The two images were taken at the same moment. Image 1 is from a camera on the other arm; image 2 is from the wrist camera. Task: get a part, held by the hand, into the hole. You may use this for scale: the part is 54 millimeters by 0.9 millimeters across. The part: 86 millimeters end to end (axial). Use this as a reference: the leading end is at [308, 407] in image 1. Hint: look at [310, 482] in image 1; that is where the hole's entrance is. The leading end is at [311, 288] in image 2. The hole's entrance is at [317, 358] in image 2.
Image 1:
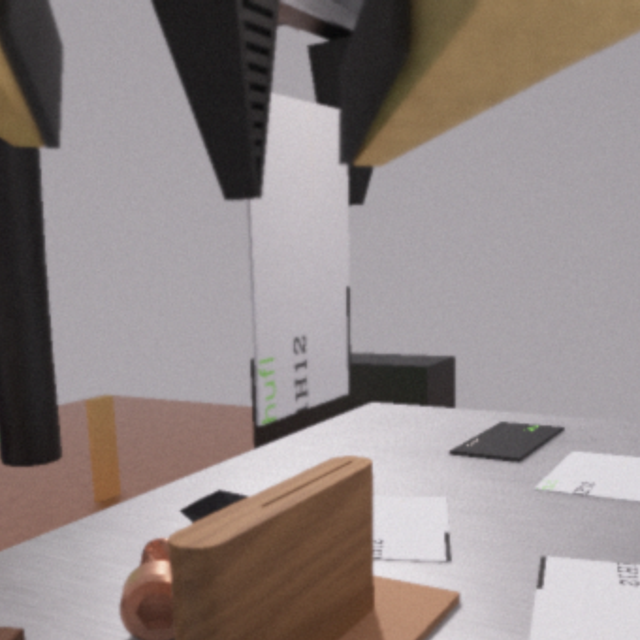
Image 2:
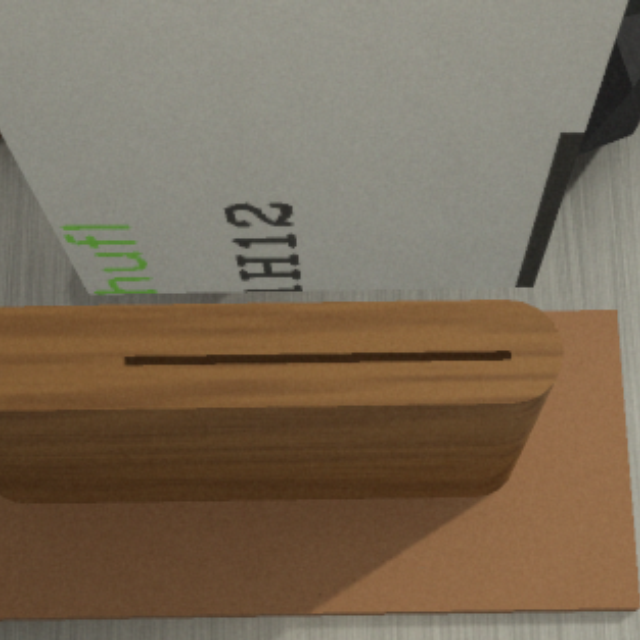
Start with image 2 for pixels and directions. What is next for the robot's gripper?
It's lined up and straight, so push it straight in.
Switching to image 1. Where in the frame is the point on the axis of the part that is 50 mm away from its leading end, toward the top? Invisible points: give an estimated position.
[303, 235]
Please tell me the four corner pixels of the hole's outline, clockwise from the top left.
[261, 505], [348, 461], [352, 462], [265, 506]
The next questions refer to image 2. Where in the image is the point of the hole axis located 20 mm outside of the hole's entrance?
[312, 299]
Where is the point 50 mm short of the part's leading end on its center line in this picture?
[283, 24]
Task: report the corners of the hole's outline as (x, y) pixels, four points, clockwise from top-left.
[130, 356], [504, 350], [504, 360], [130, 365]
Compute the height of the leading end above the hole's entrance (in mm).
23.1 mm
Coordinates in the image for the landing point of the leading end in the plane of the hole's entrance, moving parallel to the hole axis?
[317, 357]
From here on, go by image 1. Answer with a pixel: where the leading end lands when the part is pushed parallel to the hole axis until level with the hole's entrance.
[310, 482]
